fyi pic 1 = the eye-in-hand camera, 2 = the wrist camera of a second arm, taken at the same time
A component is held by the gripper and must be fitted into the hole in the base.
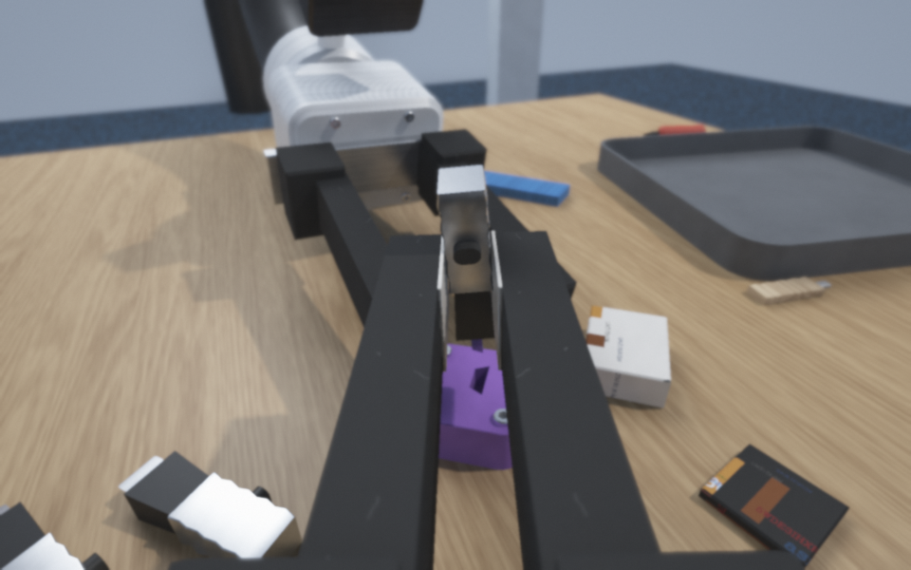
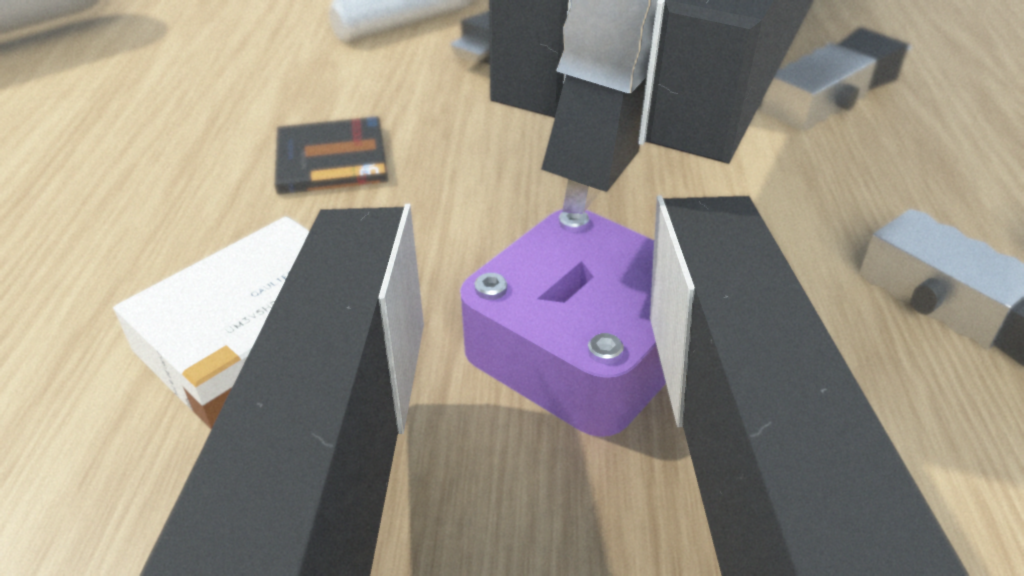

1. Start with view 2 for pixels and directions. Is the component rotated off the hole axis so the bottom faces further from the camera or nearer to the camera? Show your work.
If it were straight, the component would be seen about 55° from end-on
It's seen about 58° from end-on
Its rear end leans 58 - 55 = 3° further from the camera, so its bottom points nearer to the camera
Answer: Nearer
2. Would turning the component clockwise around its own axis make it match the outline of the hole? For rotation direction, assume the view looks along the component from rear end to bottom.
Yes
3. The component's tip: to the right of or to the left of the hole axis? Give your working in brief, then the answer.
Bottom at (583, 200), hole at (569, 284)
Gap along the axis ≈ 17.0 mm
Pushed straight in, it lands at (578, 278)
Its miss has a component of 9.0 px to the right
Scale that way ≈ 5.65 px/mm
Offset = 9.0 / 5.65 = 1.6 mm
Answer: Right
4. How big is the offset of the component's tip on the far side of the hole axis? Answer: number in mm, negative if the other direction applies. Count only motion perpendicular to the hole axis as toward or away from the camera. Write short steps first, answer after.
View 2: bottom at (583, 200), hole at (569, 284)
View 1: bottom at (477, 340), hole at (479, 378)
Let g be the gap along the axis, d the offset away from view 2's camera, and s the offset to the right in view 2
s ≈ 1.6 mm
In view 2 it looks 13.9 mm out along the axis: 0.75 g + 0.66 d = 13.9
In view 1 it looks 11.0 mm out along the axis: 0.74 g - 0.62 d - 0.27 s = 11.0
Solving: g = 17.0 mm, d = 1.8 mm
Answer: 1.8
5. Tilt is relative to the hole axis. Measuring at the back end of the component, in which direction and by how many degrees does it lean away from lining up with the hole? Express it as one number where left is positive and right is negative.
-7°
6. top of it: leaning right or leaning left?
right
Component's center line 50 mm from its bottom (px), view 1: (461, 183)
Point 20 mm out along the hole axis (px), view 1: (480, 327)
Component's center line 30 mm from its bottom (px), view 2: (618, 22)
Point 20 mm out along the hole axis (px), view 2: (574, 190)
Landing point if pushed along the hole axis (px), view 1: (476, 383)
